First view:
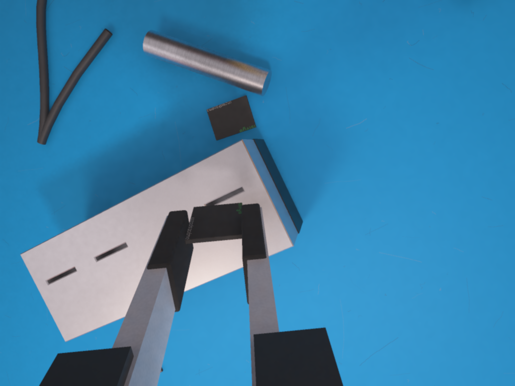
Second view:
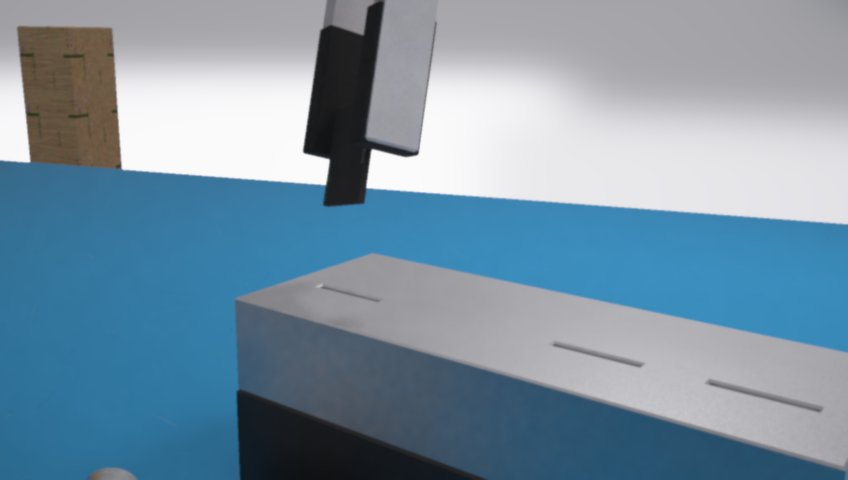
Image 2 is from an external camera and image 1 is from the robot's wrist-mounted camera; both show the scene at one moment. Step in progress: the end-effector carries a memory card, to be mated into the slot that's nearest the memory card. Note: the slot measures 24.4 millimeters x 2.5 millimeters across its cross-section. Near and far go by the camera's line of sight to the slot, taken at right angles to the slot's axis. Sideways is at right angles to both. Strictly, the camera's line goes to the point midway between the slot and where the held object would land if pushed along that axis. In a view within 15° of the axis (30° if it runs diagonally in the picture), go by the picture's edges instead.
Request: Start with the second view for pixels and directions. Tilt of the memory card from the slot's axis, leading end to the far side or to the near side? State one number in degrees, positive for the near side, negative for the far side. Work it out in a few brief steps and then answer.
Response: If it were straight, the memory card would be seen about 78° from end-on
It's seen about 97° from end-on
Its tail end leans 97 - 78 = 19° to the far side, so its leading end points to the near side
=> +19

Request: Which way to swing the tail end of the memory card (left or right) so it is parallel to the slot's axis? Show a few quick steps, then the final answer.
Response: Leading end at (342, 205)
10 mm back along its center line: (347, 173)
If it were straight, that would be at (342, 173)
The difference has a component of 4.8 px right
At about 3.26 px/mm, that's 4.8 / 3.26 = 1.5 mm
Its tail end leans asin(1.5 / 10) = 9° that way, so its leading end points left
=> left

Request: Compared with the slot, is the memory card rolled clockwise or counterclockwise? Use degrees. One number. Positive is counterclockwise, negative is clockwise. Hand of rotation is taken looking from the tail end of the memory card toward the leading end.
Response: -23

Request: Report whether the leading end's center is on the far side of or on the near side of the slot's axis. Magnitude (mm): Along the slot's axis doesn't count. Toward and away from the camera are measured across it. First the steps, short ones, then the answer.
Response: The second view: leading end at (342, 205), slot at (349, 292)
The first view: leading end at (218, 206), slot at (224, 197)
Let g be the gap along the axis, d the offset away from the second view's camera, and s the offset to the right in the second view
s ≈ -1.8 mm
In the second view it looks 27.1 mm out along the axis: 0.95 g + 0.31 d = 27.1
In the first view it looks 2.4 mm across the axis (down is positive): 0.78 d + 0.63 s = 2.4
Solving: g = 27.0 mm, d = 4.5 mm
=> far side, 4.5 mm

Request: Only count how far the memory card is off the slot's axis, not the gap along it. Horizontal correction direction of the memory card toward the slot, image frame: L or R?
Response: R
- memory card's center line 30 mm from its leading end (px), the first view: (214, 236)
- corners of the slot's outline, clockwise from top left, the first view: (205, 204), (241, 186), (243, 190), (207, 208)
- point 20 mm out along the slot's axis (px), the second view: (348, 230)
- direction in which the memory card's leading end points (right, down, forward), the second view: [-0.13, 0.99, -0.10]
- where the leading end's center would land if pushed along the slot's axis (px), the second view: (343, 288)
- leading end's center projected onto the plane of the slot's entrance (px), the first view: (232, 198)

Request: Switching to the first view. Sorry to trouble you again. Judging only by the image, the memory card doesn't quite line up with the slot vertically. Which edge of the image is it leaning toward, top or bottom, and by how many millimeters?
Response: Bottom, 2.5 mm

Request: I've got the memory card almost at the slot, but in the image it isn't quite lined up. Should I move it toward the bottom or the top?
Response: top
